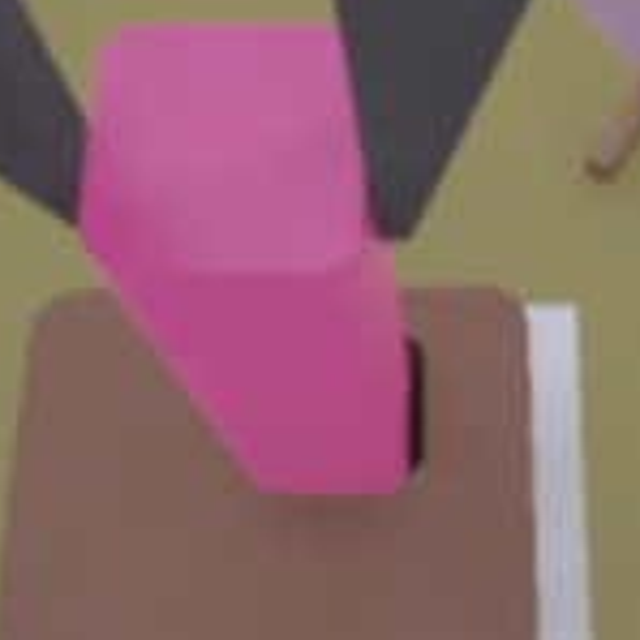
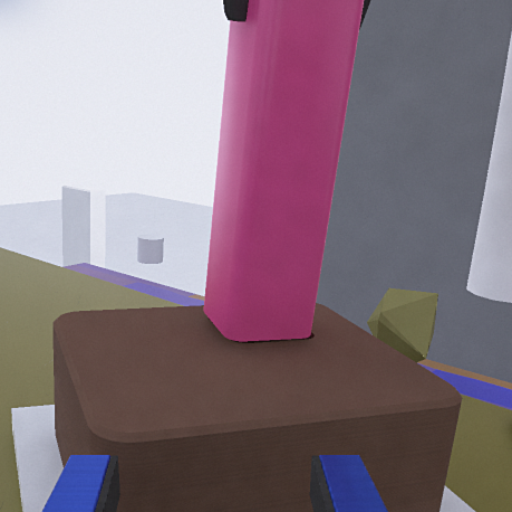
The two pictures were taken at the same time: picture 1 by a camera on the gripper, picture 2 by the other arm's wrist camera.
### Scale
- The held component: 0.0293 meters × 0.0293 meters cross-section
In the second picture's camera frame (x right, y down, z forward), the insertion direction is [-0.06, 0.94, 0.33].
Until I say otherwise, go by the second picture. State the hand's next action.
Swing the held component's tail end 2° left and 3° away from the camera, pivoting on its tip. Shift the held component 1.5 mm right and 5.1 mm away from the camera. Then slide it straight in.
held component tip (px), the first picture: (330, 418)
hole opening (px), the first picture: (350, 404)
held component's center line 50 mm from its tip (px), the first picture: (295, 327)
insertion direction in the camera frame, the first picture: [0.01, 0.34, 0.94]
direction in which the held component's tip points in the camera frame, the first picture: [0.00, 0.28, 0.96]
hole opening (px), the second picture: (259, 326)
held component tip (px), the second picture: (255, 321)
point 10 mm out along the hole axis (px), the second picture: (262, 297)
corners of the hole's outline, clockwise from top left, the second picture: (204, 314), (281, 310), (320, 338), (234, 344)
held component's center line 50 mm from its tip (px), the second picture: (275, 165)
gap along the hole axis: 3.0 mm
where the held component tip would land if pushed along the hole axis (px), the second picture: (255, 330)
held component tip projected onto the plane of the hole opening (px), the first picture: (332, 424)
